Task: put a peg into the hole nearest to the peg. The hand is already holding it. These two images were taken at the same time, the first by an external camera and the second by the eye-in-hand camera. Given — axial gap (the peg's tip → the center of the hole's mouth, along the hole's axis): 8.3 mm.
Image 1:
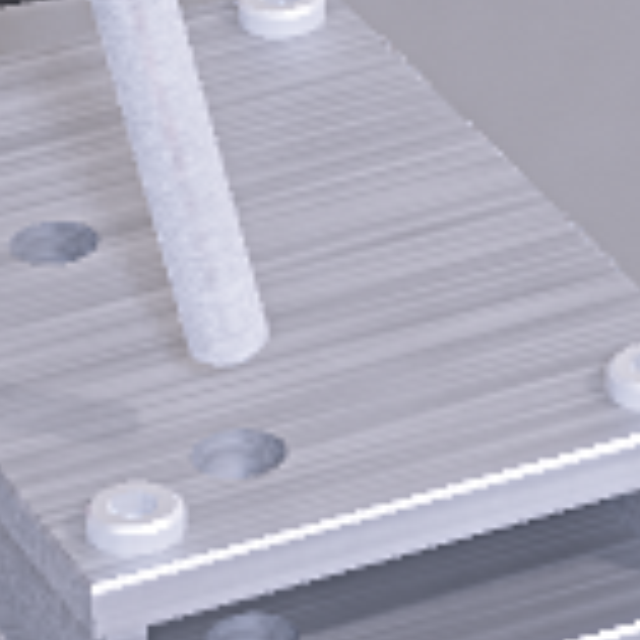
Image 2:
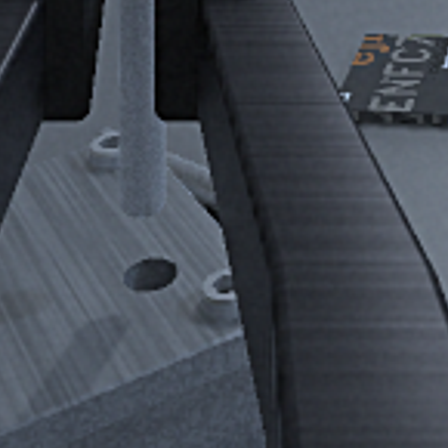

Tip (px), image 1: (231, 348)
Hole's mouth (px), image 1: (238, 453)
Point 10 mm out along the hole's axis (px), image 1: (229, 326)
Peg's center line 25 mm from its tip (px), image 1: (148, 51)
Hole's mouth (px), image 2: (150, 274)
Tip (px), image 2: (141, 207)
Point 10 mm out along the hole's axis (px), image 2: (140, 193)
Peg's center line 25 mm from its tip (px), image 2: (141, 17)
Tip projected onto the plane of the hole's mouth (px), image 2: (150, 274)
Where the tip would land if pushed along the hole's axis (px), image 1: (238, 453)
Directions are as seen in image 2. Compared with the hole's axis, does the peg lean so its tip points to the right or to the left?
Left
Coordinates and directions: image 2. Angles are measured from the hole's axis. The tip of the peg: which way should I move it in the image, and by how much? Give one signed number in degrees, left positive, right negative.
-6°
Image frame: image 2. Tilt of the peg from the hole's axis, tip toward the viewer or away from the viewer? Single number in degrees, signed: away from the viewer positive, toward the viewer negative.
10
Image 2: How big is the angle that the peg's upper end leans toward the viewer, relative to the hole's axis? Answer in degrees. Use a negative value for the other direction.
10
